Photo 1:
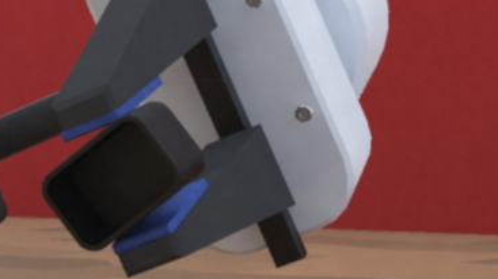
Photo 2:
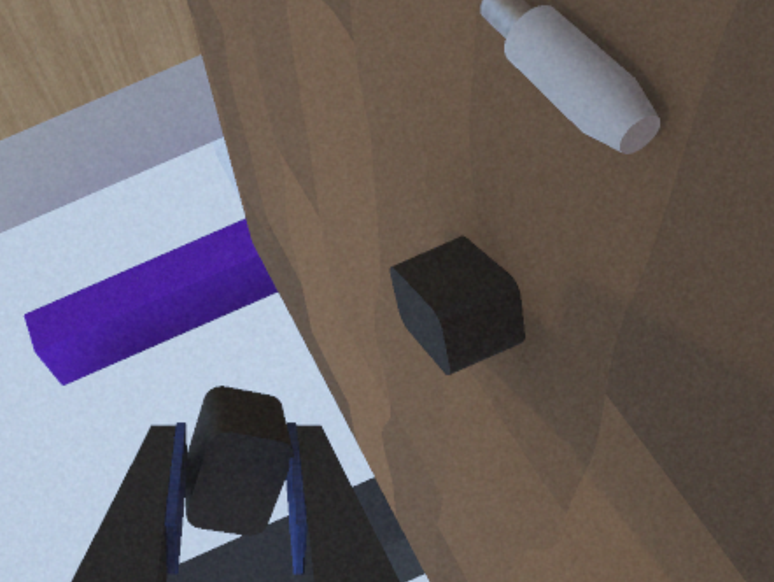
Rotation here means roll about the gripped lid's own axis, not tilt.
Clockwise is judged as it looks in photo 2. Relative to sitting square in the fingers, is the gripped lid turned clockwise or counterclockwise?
Clockwise
